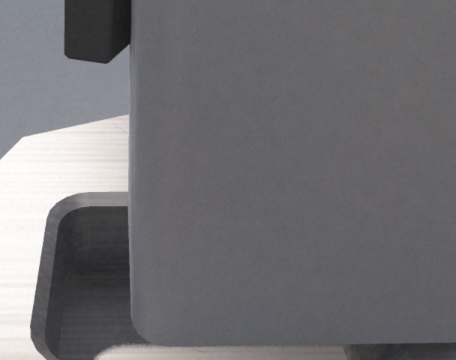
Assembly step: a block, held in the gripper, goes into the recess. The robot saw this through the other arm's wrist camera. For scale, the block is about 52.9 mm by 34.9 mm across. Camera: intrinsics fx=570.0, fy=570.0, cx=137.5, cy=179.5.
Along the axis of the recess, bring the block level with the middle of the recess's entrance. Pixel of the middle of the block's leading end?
(285,266)

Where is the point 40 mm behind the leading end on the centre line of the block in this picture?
(347,31)

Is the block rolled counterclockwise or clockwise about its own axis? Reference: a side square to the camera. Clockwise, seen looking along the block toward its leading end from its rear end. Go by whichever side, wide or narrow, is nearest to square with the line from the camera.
Counterclockwise

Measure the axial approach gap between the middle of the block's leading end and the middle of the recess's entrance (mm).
2.2 mm

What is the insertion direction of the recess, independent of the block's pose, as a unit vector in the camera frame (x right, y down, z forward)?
[-0.01, 0.79, 0.61]

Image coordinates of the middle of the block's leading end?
(287,256)

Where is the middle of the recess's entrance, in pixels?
(210,265)

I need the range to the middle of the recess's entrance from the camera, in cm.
9.8 cm

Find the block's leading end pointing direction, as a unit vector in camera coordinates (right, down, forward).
[-0.02, 0.78, 0.63]

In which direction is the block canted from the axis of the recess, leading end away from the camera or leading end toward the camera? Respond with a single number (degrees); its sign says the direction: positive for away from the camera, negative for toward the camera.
1

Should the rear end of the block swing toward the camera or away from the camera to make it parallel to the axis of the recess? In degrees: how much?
Away, 1°

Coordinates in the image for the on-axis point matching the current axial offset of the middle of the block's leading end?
(211,255)

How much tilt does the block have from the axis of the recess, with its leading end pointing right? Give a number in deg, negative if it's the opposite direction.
-1

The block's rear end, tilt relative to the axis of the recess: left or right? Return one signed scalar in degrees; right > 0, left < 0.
1

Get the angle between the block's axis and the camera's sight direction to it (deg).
46°

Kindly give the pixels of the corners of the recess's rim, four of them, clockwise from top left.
(60,198), (336,197), (409,352), (39,357)

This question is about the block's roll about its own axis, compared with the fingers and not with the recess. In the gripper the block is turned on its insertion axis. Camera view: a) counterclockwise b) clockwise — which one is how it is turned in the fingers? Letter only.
a
